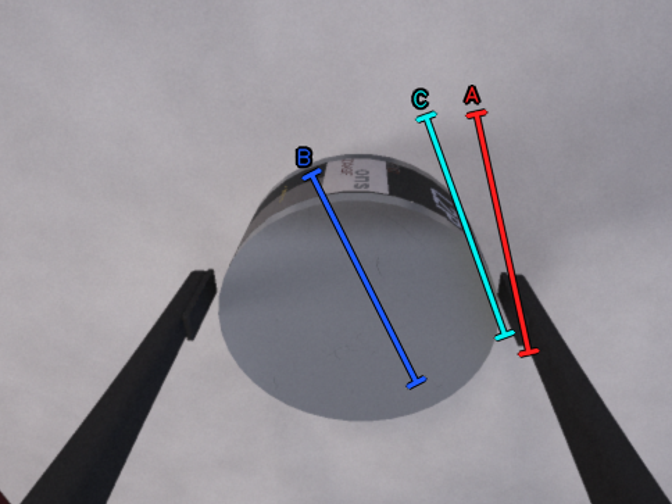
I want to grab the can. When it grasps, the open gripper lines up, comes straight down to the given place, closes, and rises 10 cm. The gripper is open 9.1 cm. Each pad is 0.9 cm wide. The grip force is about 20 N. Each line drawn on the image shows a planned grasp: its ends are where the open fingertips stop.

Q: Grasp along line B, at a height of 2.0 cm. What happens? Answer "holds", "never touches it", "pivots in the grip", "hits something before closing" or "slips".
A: holds
